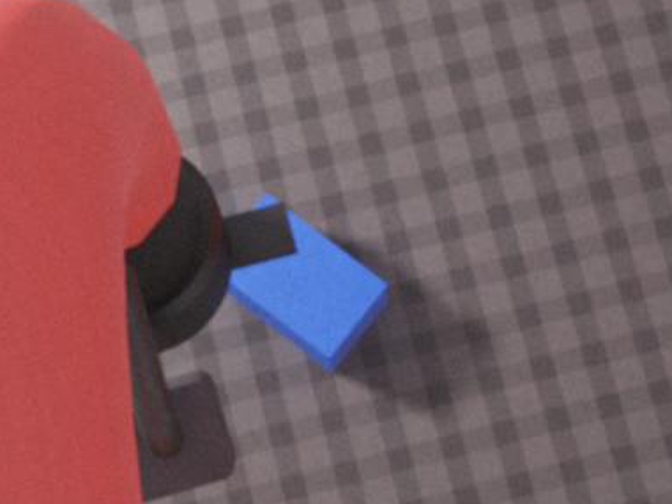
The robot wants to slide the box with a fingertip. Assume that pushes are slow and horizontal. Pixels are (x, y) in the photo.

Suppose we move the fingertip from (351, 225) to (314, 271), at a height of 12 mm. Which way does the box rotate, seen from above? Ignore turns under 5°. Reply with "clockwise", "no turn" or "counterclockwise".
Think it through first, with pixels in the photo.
In the photo, it goes mostly down.
The center of mass is at (299, 284). Projected to the push's height, it's at (300, 288).
The push's line passes through the center of mass.
Pushing down, through the center of mass, slides it with almost no turn.
Answer: no turn
